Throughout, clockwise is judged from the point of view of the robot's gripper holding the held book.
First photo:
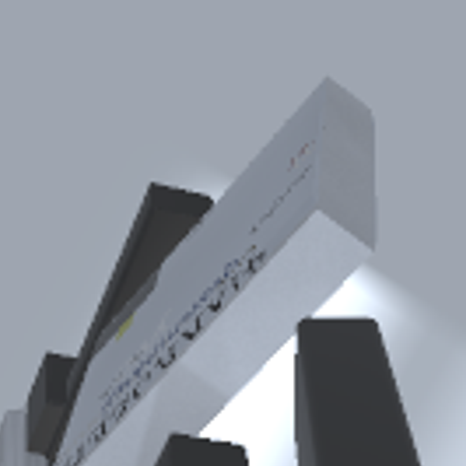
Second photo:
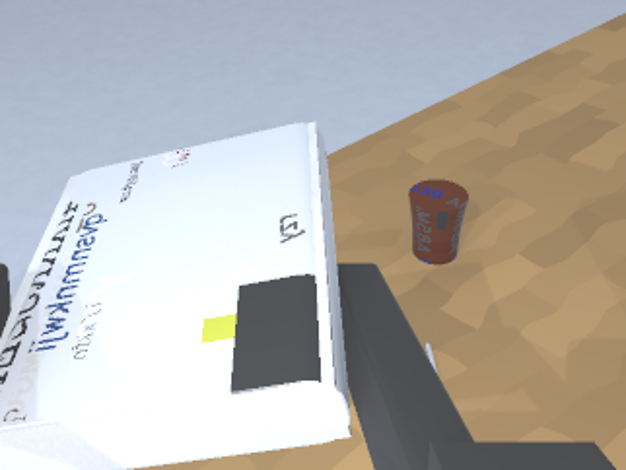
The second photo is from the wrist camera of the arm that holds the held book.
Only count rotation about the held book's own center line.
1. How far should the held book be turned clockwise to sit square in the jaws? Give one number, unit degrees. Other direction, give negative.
17
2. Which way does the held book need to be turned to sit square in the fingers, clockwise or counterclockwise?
Clockwise
